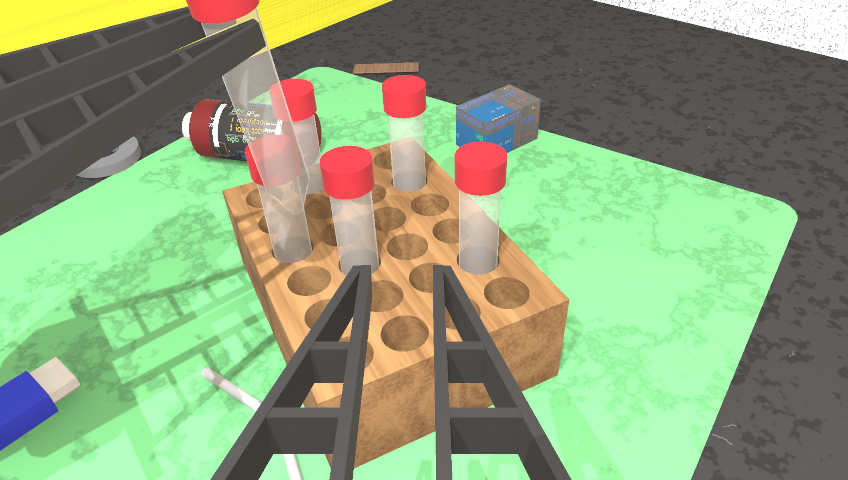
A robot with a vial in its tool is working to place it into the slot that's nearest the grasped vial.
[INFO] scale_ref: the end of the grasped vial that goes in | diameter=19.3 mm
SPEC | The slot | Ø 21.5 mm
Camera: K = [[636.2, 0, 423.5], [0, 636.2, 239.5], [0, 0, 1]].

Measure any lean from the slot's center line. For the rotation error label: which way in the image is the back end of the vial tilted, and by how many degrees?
Left, 6°
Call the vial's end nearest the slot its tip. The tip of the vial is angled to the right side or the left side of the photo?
It is angled to the right side.
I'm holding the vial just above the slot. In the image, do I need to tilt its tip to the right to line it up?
No
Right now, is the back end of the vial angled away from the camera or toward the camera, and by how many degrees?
Toward the camera, 6 degrees
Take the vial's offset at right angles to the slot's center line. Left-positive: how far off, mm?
-1.1 mm
